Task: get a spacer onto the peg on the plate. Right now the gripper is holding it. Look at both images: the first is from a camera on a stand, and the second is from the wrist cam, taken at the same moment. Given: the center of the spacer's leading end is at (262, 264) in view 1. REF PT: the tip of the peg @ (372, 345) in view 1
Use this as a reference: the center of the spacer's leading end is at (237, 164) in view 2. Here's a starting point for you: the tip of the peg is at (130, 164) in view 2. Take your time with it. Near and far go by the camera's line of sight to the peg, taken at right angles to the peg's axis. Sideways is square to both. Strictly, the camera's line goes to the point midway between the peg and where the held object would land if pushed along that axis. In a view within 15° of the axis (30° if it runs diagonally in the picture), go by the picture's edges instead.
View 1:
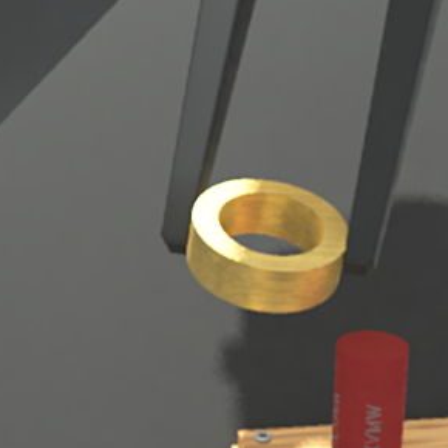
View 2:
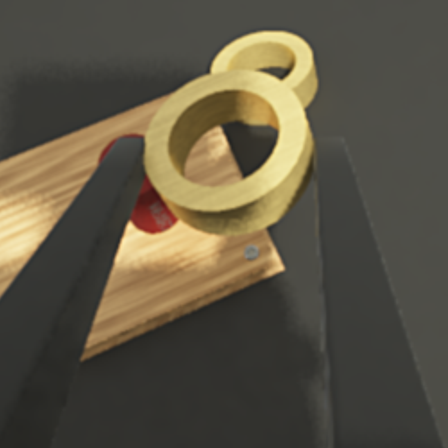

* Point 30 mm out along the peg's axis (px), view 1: (379, 222)
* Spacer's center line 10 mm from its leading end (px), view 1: (269, 229)
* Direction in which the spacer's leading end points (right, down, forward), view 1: [-0.13, 0.80, 0.58]
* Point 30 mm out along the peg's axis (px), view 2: (103, 116)
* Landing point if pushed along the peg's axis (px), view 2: (241, 184)
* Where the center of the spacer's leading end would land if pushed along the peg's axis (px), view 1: (261, 321)
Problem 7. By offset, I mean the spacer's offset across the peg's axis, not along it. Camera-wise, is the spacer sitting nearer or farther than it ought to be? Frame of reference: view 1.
farther
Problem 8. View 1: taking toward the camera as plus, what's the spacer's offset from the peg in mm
-10 mm
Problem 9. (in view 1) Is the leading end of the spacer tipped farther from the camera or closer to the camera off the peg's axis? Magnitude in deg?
14 degrees farther
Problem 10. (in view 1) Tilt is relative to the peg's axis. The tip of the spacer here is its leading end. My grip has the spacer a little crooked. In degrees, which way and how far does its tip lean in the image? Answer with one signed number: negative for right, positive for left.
9°
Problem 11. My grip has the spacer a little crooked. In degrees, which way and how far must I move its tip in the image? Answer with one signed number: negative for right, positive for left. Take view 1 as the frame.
-9°
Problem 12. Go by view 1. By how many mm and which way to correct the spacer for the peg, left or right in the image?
26 mm right
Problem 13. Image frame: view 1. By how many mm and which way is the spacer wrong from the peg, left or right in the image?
26 mm left
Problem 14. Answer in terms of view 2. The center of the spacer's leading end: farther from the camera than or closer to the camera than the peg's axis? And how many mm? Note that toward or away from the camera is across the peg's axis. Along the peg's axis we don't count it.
16 mm closer
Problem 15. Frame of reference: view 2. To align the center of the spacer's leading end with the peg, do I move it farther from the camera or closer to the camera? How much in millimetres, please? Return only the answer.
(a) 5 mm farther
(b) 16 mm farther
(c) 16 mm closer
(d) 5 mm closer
b
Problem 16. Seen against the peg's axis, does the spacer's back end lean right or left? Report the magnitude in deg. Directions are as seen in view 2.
6 degrees left
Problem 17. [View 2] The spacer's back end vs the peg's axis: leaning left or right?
Left
